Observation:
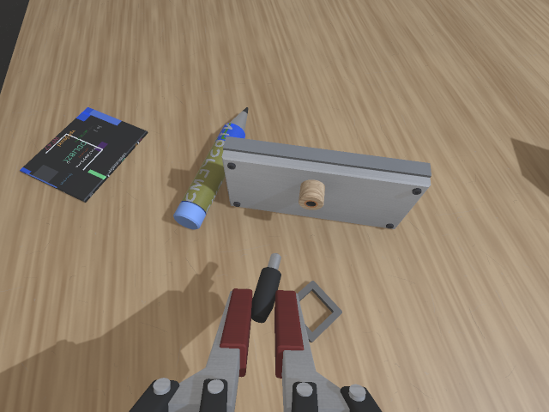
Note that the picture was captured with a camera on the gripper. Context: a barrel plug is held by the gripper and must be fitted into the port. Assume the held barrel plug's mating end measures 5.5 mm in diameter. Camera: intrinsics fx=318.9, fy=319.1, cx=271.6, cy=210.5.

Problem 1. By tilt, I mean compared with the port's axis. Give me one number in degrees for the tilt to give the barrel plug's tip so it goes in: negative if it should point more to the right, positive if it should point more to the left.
+5.2°
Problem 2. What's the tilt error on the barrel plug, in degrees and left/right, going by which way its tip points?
5.2° right
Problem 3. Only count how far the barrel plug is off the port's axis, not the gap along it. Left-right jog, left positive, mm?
-15 mm
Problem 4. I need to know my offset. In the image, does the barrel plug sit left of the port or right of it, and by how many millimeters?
Left of it, 15 mm
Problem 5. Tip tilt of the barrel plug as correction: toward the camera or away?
As correction, the tip should be tilted 14.5° toward the camera.
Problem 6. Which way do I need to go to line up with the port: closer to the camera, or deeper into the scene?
Deeper into the scene.
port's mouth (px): (310, 203)
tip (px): (276, 255)
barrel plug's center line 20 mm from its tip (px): (266, 289)
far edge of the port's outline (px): (310, 206)
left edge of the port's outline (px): (305, 203)
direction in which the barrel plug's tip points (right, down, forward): [0.23, -0.70, 0.68]
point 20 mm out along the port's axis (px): (307, 234)
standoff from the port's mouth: 38 mm
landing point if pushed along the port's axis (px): (285, 193)
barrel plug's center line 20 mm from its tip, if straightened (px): (270, 294)
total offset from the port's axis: 17 mm
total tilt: 15.3°
